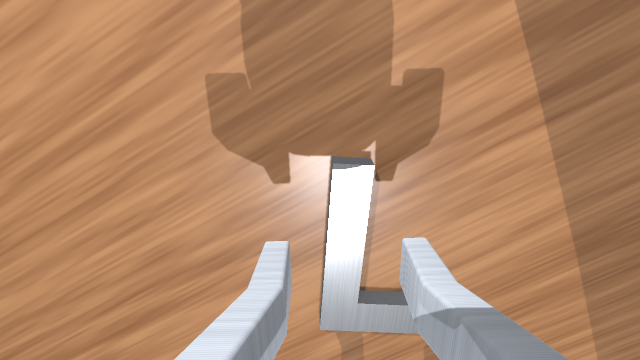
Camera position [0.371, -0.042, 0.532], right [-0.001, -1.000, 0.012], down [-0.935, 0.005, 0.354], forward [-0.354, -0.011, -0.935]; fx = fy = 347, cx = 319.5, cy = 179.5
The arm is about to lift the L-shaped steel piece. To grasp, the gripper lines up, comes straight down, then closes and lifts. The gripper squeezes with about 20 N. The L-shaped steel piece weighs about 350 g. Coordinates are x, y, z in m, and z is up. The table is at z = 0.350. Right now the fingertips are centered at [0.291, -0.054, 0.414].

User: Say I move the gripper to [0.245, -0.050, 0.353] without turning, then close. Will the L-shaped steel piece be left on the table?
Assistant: No
